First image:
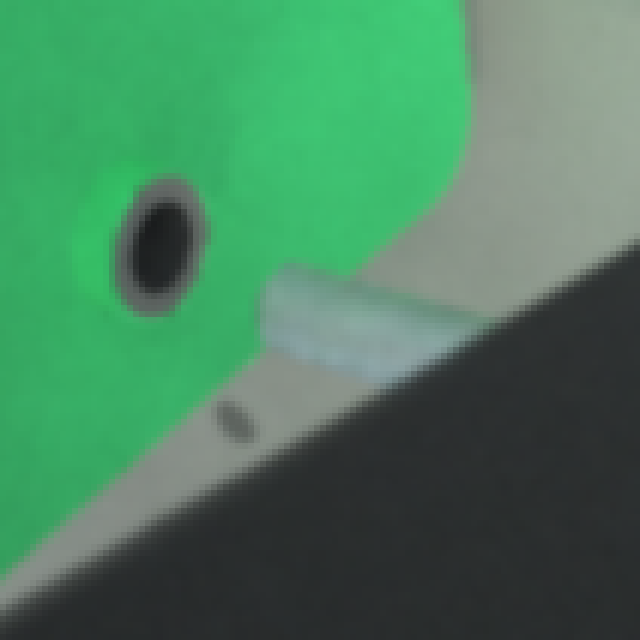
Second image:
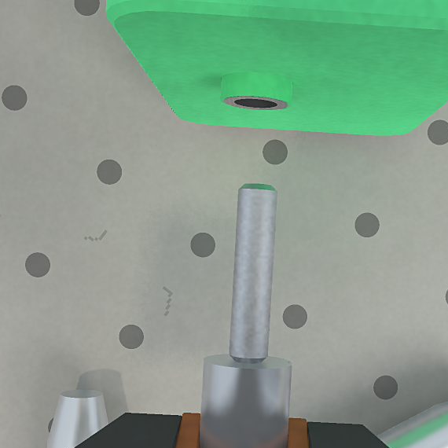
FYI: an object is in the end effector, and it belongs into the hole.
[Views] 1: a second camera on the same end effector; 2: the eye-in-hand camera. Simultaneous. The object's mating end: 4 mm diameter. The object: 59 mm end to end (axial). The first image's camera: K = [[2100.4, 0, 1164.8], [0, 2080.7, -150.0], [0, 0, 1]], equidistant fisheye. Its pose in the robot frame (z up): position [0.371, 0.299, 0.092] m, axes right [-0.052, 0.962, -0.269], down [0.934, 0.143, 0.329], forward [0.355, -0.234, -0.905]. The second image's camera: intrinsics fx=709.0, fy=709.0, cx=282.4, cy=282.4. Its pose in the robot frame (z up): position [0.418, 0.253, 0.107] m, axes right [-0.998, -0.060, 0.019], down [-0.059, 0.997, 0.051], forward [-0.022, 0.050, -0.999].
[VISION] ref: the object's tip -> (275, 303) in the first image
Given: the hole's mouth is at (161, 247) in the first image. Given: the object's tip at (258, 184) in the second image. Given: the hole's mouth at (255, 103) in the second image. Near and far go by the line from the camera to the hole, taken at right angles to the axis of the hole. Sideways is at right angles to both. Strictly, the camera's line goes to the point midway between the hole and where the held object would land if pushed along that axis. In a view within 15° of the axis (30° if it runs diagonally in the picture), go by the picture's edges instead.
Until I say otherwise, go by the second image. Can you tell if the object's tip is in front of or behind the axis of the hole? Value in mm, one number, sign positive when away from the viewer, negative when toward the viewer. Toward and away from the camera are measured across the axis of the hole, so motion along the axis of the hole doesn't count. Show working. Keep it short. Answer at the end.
The second image: tip at (258, 184), hole at (255, 103)
The first image: tip at (275, 303), hole at (161, 247)
Let g be the gap along the axis, d the offset away from the second image's camera, and s the offset to the right in the second image
s ≈ 0.7 mm
In the second image it looks 8.0 mm out along the axis: 0.98 g + 0.19 d = 8.0
In the first image it looks 0.8 mm across the axis (down is positive): -0.62 d - 0.78 s = 0.8
Solving: g = 8.6 mm, d = -2.2 mm
=> -2.2
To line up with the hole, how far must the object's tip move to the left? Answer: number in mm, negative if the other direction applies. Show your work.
Tip at (258, 184), hole at (255, 103)
Gap along the axis ≈ 8.6 mm
Pushed straight in, it lands at (263, 98)
Its miss has a component of 7.2 px to the right
Scale that way ≈ 9.79 px/mm
Offset = 7.2 / 9.79 = 0.7 mm
=> +0.7
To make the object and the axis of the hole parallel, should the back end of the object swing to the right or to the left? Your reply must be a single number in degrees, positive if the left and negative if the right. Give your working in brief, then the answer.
Tip at (258, 184)
20 mm back along its center line: (246, 380)
If it were straight, that would be at (246, 380)
The difference has a component of 0.0 px to the right
At about 9.74 px/mm, that's 0.0 / 9.74 = 0.0 mm
Its back end leans asin(0.0 / 20) = 0° that way
=> 0
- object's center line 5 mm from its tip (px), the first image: (370, 332)
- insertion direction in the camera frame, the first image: [-0.96, -0.14, 0.23]
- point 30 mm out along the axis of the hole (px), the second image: (239, 388)
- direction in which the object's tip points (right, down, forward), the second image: [0.06, -1.00, -0.05]
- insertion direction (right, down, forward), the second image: [0.06, -1.00, -0.05]
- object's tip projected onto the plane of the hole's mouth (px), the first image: (127, 255)
